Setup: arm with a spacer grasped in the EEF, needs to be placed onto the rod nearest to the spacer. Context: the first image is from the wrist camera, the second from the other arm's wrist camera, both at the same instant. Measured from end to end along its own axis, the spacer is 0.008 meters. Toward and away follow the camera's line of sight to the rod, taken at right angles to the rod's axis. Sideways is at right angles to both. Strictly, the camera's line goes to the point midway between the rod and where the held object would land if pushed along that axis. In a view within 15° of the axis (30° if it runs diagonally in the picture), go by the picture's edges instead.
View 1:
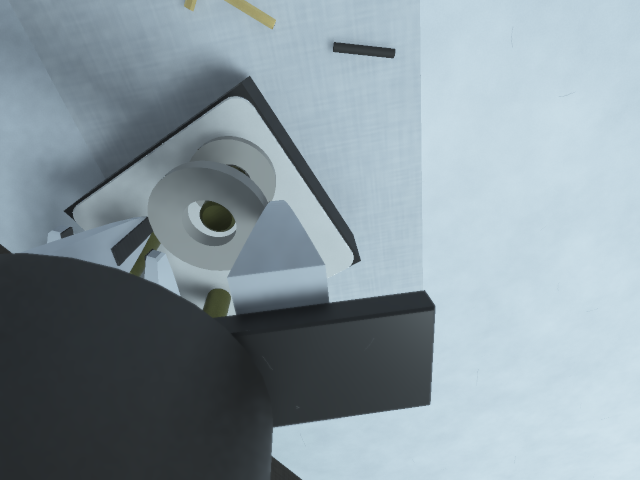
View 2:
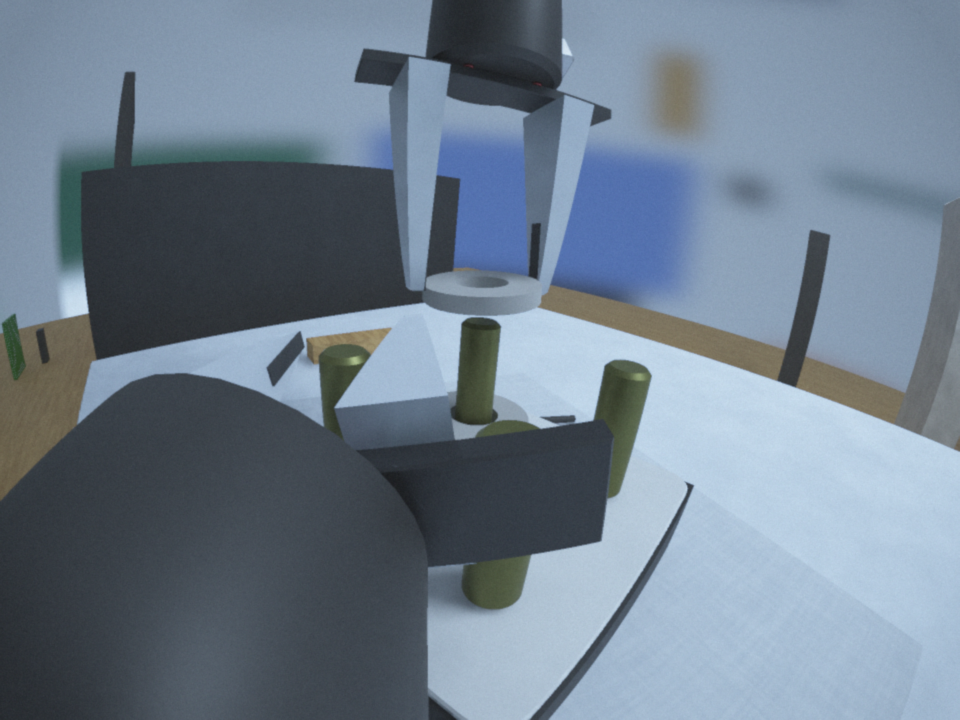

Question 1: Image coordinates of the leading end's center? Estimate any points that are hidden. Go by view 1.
(214, 215)
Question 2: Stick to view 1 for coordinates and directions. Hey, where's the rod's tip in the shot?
(217, 218)
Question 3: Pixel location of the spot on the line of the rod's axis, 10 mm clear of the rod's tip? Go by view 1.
(213, 228)
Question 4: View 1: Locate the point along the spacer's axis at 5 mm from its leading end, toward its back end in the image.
(211, 221)
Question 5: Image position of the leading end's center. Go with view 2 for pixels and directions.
(481, 298)
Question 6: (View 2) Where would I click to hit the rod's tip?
(481, 320)
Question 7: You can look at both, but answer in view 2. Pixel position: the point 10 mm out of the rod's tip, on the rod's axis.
(483, 298)
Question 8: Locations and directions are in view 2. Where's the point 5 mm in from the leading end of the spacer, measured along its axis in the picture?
(482, 287)
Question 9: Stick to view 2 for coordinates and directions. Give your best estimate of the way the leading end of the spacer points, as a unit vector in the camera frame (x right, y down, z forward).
[-0.02, 0.92, 0.40]
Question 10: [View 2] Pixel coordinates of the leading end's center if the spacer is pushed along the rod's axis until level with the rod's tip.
(480, 317)
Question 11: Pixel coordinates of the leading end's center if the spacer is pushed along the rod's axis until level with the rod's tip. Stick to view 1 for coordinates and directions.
(217, 207)
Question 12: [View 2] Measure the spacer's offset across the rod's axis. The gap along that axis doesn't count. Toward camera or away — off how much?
6 mm away from the camera.
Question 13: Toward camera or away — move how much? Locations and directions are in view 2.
6 mm toward the camera.
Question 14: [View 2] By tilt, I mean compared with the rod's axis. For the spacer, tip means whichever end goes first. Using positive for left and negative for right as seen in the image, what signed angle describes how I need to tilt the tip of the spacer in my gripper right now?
3°
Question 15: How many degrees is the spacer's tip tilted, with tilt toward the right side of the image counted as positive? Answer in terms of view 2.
3°
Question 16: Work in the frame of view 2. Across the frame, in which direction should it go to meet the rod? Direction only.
right
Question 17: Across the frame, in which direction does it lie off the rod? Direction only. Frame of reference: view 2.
left
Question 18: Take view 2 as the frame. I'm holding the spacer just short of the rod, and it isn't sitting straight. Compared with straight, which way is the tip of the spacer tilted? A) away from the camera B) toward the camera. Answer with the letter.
A
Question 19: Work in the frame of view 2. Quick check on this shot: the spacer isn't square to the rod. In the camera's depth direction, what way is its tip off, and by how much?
Away from the camera, 4°
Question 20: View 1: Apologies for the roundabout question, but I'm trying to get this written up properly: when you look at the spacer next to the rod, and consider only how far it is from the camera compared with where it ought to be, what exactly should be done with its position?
Move it farther from the camera
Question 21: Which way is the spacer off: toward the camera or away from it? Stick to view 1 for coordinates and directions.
Toward the camera, 6 mm.
